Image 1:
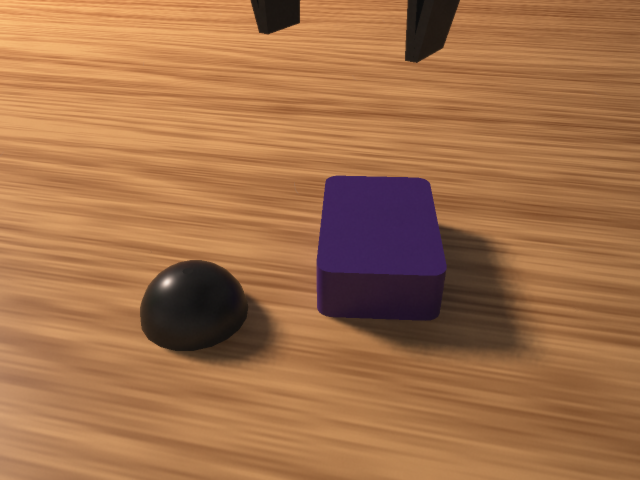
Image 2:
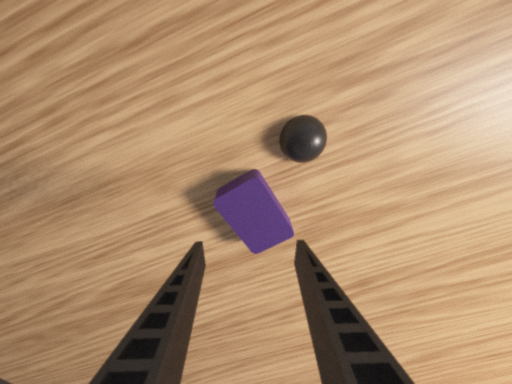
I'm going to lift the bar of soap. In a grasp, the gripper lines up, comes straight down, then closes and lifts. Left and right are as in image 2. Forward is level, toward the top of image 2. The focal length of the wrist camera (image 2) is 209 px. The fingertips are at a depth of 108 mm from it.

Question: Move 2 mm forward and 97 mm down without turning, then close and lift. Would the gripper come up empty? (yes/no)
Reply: yes

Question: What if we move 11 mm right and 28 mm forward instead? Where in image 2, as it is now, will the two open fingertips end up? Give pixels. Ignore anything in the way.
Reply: (221, 206) and (323, 205)

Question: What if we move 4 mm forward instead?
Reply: (203, 248) and (295, 246)
